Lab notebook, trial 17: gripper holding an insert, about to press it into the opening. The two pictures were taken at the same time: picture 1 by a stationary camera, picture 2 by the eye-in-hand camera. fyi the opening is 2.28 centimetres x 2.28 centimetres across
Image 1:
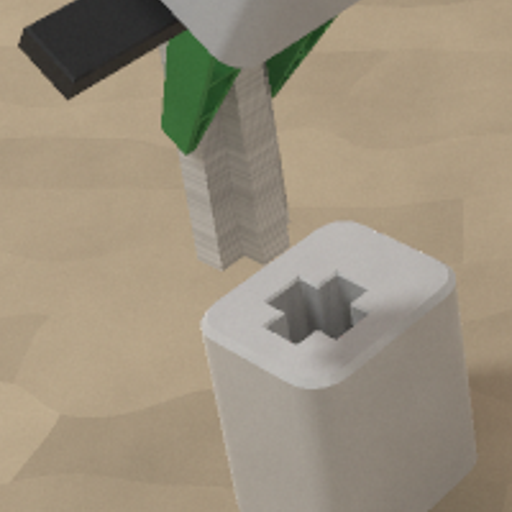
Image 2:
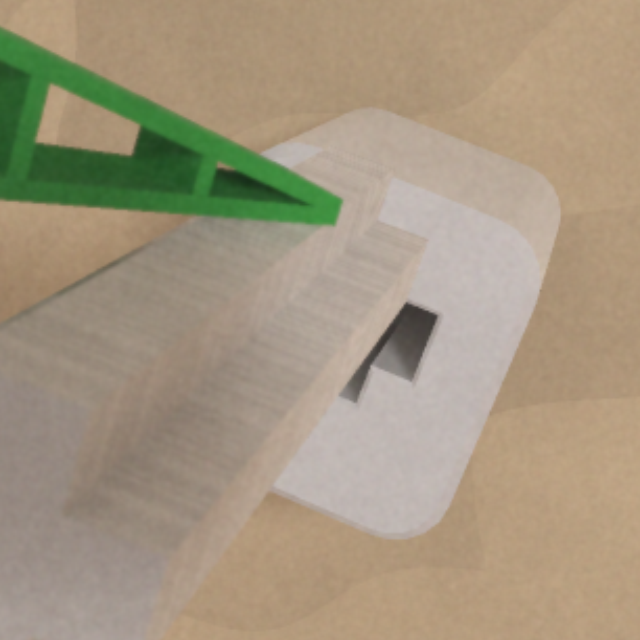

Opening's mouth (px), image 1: (317, 306)
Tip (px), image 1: (244, 240)
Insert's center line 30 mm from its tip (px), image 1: (225, 124)
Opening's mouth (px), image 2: (348, 318)
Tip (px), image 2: (335, 239)
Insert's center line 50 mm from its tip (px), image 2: (199, 357)
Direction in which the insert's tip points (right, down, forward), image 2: [0.24, -0.28, 0.93]
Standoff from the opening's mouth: 31.0 mm
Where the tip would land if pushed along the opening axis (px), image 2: (382, 198)
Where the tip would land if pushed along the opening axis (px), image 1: (265, 352)

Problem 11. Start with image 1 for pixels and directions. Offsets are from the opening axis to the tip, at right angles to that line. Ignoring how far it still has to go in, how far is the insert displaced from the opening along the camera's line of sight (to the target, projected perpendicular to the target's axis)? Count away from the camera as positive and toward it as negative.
-11.8 mm

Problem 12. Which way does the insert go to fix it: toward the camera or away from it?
Away from the camera, 11.8 mm.

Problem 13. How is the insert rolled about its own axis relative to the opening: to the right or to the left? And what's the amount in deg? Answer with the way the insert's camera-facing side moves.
Right, 2°

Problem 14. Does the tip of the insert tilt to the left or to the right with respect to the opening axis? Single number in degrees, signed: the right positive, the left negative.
-1

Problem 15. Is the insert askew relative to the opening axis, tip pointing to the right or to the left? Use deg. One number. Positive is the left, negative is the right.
1

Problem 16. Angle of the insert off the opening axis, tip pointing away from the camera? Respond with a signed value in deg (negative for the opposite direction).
0

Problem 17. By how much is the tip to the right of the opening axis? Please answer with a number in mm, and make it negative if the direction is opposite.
-13.1

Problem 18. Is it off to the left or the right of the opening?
left
